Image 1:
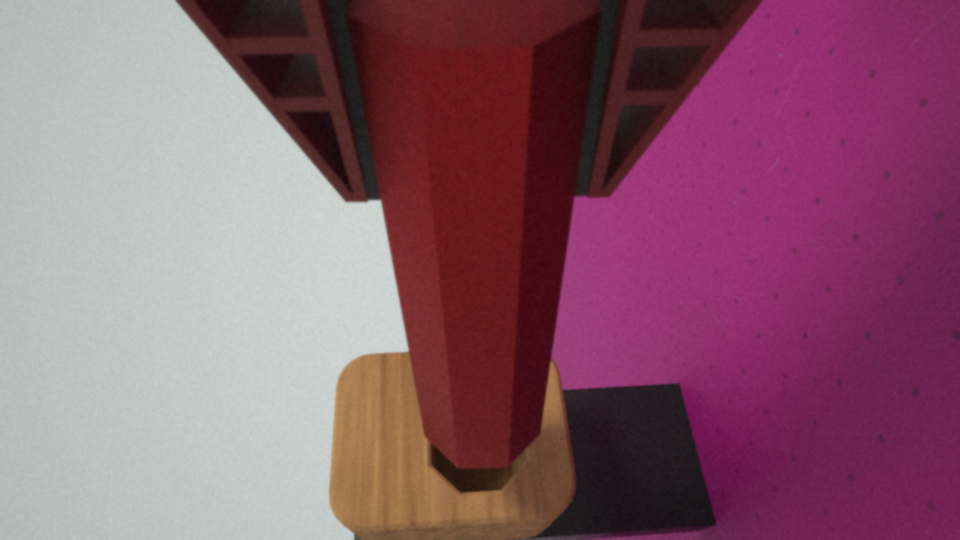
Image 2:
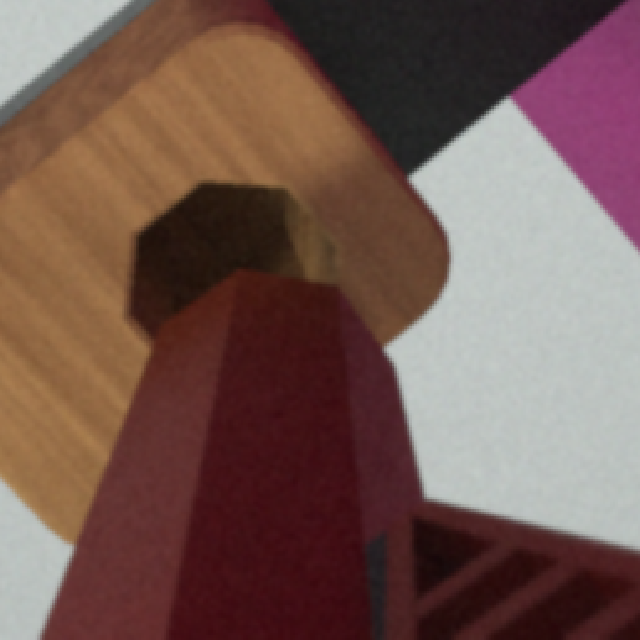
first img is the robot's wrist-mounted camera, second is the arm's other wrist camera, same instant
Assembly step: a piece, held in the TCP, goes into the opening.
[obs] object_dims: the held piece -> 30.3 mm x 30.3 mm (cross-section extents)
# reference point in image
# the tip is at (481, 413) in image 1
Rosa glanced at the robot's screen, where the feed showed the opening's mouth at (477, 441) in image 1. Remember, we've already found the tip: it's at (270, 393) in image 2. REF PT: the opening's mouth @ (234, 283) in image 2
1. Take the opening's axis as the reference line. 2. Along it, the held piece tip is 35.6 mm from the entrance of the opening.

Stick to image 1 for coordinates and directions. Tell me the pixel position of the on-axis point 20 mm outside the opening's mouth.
(479, 423)
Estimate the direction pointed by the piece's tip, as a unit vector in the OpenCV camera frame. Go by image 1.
[0.01, 0.68, 0.74]
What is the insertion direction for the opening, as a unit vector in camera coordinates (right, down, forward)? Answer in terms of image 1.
[-0.03, 0.52, 0.85]
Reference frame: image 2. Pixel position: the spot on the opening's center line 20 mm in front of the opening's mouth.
(248, 335)
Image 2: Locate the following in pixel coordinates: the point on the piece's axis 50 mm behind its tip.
(256, 563)
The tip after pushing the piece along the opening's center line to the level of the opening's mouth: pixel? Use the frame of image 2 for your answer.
(241, 290)
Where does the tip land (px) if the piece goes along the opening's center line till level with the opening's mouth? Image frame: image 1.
(478, 446)
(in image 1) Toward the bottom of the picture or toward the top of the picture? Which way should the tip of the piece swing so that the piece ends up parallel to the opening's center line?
up
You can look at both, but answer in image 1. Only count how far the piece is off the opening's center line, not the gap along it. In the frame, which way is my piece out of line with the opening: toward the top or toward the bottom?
bottom
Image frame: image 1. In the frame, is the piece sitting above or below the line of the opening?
Below
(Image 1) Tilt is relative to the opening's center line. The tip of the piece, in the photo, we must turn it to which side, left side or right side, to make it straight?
left
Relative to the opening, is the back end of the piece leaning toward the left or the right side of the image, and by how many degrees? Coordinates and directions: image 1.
Toward the left side, 2.4 degrees
